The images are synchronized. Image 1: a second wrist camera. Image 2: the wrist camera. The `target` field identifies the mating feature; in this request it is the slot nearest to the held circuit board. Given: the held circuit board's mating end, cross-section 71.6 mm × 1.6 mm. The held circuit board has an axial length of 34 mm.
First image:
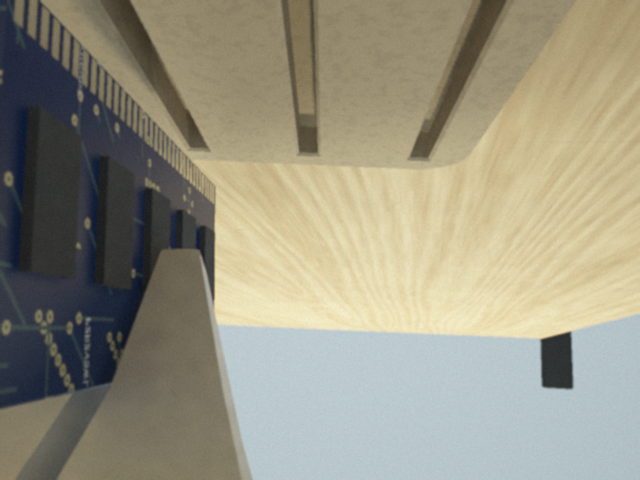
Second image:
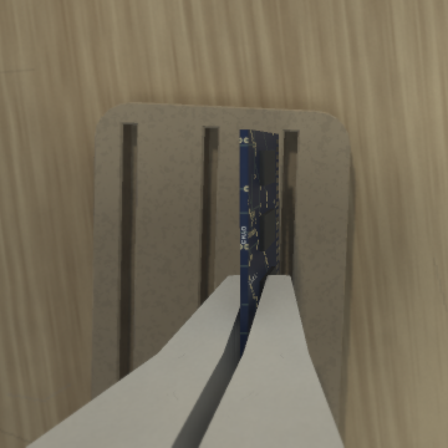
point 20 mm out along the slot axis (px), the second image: (278, 287)
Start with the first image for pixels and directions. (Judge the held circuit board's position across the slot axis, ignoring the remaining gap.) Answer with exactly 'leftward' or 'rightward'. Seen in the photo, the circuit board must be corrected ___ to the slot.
leftward
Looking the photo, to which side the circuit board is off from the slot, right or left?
Right
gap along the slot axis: 9.4 mm
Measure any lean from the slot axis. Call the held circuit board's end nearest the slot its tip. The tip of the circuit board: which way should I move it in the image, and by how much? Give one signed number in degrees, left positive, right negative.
-4.7°
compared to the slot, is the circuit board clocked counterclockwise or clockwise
counterclockwise
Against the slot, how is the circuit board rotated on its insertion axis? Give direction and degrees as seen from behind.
Anticlockwise 2.5°
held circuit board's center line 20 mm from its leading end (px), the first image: (147, 269)
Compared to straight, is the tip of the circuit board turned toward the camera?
Yes
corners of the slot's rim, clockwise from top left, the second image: (284, 131), (297, 131), (288, 389), (274, 389)
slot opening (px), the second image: (286, 262)
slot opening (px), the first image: (145, 57)
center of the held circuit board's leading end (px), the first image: (151, 123)
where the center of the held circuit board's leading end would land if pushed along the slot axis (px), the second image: (280, 260)
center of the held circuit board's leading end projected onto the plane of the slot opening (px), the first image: (158, 60)
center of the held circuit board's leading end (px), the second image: (276, 270)
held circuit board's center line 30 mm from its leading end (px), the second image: (248, 308)
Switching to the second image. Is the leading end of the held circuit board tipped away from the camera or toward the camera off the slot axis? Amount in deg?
away, 1.9 degrees
